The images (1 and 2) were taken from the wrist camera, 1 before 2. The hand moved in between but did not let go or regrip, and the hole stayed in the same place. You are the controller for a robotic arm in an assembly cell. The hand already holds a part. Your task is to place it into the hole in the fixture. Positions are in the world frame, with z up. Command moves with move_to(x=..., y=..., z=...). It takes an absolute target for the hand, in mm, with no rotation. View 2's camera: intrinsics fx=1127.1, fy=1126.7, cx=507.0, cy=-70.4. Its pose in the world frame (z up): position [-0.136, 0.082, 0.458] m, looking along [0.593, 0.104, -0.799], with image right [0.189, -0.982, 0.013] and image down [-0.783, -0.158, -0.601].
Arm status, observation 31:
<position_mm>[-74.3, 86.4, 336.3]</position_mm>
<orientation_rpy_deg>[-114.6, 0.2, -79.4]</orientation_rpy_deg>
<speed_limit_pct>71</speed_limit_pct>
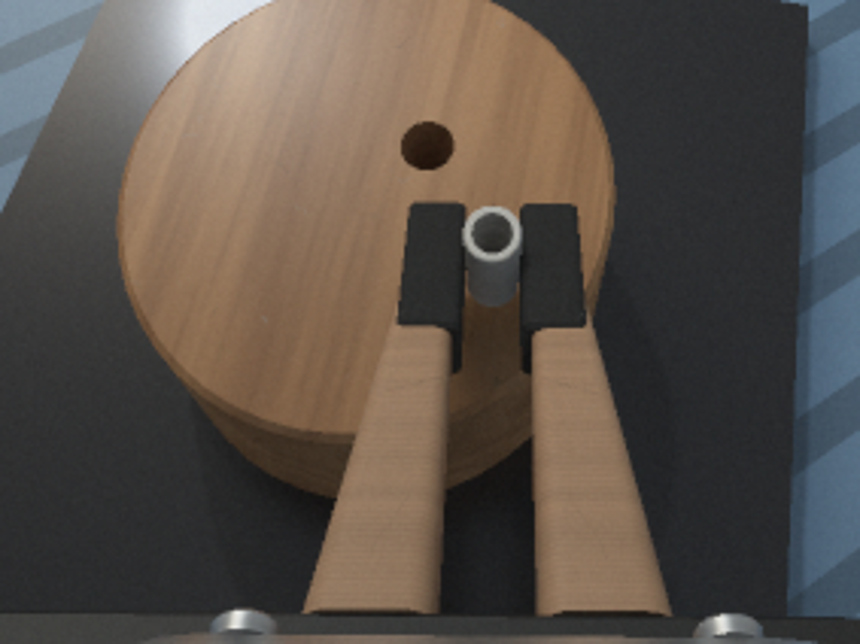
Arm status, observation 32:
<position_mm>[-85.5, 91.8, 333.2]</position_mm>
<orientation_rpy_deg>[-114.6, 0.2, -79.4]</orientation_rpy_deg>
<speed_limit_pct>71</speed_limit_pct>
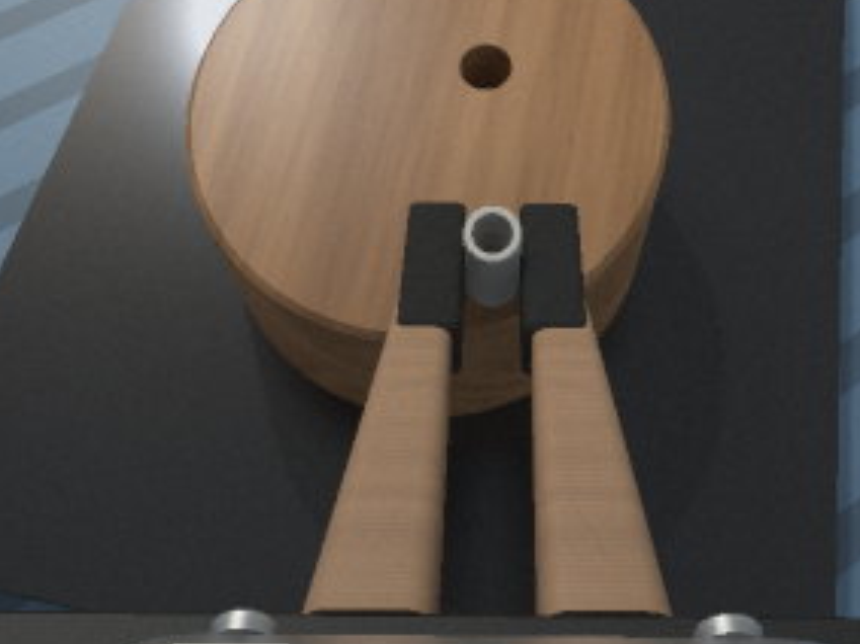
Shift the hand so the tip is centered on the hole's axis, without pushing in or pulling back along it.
move_to(x=-57.4, y=98.4, z=333.2)
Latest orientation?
[-114.6, 0.2, -79.4]
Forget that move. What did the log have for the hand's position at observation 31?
[-74.3, 86.4, 336.3]
